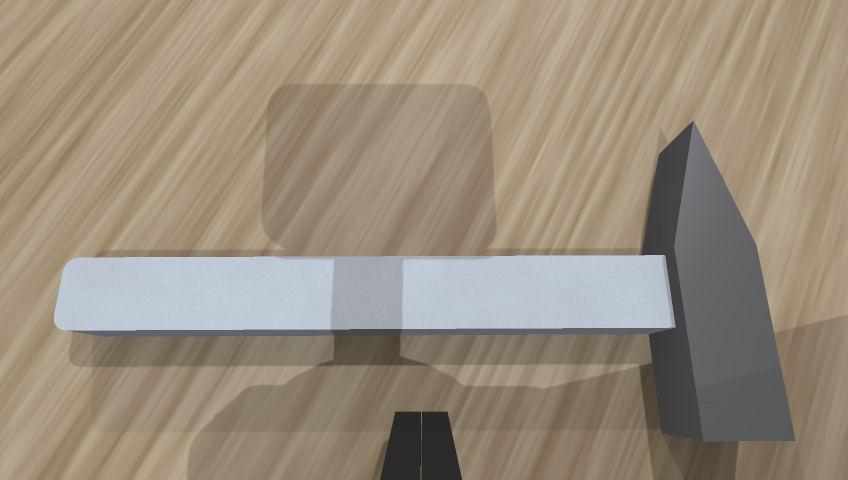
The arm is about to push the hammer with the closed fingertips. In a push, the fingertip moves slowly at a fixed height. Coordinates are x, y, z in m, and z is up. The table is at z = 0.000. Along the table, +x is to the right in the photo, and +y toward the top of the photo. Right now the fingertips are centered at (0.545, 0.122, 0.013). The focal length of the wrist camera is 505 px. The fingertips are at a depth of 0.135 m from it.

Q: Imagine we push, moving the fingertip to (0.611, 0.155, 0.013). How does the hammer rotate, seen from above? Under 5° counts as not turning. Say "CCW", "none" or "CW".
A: CW
